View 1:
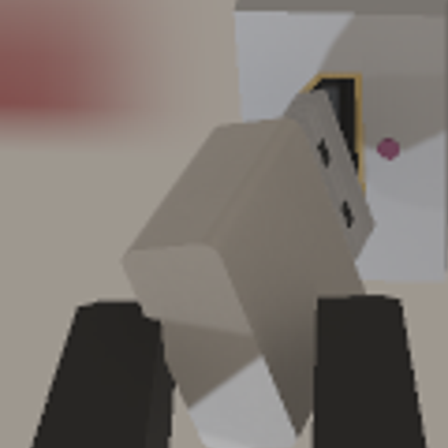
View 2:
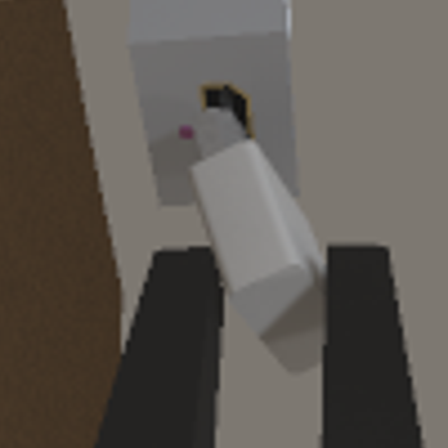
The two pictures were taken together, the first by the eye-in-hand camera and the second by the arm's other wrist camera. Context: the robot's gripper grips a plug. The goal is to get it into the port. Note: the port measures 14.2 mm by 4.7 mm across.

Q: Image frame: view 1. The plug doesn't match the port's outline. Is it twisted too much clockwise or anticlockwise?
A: anticlockwise
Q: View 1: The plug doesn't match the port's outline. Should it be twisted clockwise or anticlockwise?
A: clockwise
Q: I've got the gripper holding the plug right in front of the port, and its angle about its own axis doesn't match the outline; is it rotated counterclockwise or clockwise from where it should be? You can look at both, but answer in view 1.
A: It's rotated 18° counterclockwise from where it should be.
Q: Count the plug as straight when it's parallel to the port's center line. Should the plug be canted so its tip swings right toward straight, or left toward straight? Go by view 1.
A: Left
